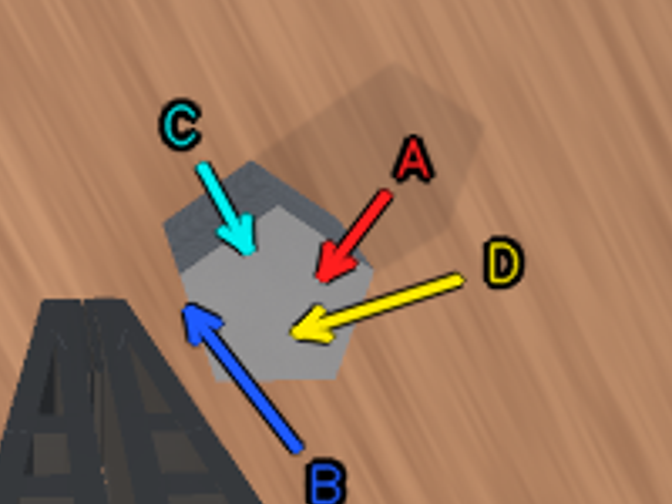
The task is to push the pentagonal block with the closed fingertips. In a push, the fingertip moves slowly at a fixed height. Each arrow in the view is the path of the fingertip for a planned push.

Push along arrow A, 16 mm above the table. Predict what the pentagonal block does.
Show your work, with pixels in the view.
The push goes from (385, 195) to (323, 275).
In the view, it goes mostly down.
The center of mass is at (262, 274).
The push's line passes right of the center of mass.
Pushing down, right of the center of mass, turns it clockwise.
Answer: It slides, and turns clockwise by about 25° (seen from above).
